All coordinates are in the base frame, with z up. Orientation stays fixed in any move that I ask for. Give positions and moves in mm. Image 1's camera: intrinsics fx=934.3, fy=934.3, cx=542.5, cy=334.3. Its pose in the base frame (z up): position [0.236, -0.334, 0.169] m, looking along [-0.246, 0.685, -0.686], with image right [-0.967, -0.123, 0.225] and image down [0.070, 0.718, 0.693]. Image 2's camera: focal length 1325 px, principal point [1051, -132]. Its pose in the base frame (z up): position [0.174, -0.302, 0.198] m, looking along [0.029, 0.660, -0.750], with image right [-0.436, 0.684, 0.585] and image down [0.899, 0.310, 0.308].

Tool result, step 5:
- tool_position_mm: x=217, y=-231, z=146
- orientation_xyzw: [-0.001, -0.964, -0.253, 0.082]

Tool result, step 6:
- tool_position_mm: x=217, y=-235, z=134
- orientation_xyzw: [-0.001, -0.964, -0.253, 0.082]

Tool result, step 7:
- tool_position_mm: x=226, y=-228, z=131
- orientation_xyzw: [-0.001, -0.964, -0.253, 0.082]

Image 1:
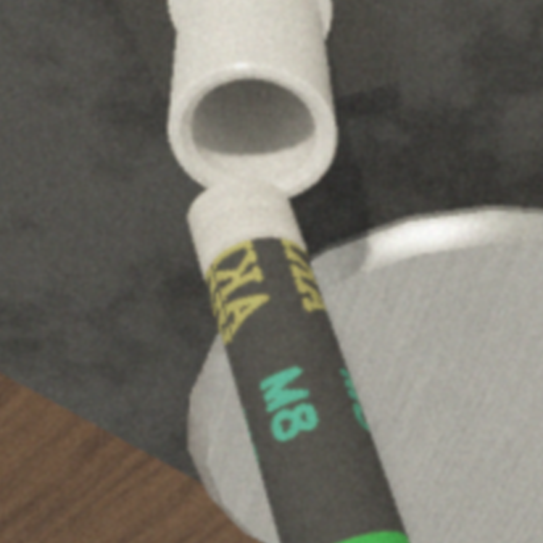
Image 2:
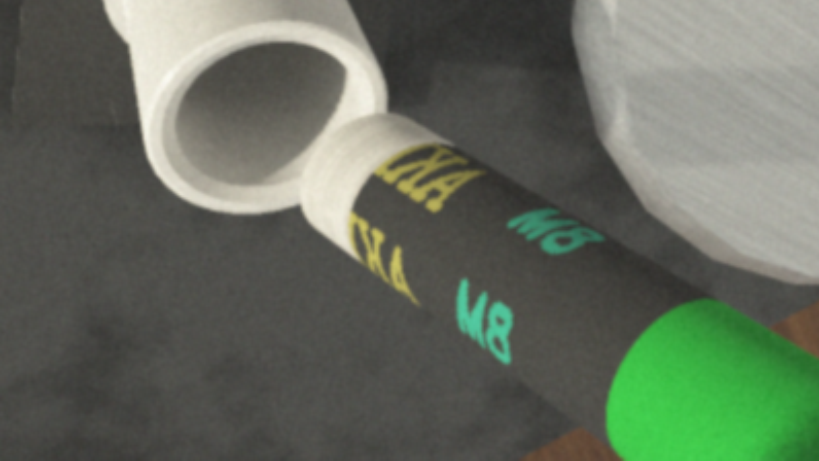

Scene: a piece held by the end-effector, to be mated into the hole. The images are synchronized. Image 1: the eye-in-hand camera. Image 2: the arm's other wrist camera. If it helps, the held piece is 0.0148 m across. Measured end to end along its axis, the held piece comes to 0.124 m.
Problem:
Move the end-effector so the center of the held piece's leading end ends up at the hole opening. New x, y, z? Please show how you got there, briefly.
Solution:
Now at x=226, y=-228, z=131
Move by x=-3, y=-11, z=-2
x: 226 - 3 = 223
y: -228 - 11 = -239
z: 131 - 2 = 129
Answer: x=223, y=-239, z=129
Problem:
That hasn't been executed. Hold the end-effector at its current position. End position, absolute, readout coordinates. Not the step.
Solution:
x=226, y=-228, z=131
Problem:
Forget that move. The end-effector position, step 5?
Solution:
x=217, y=-231, z=146
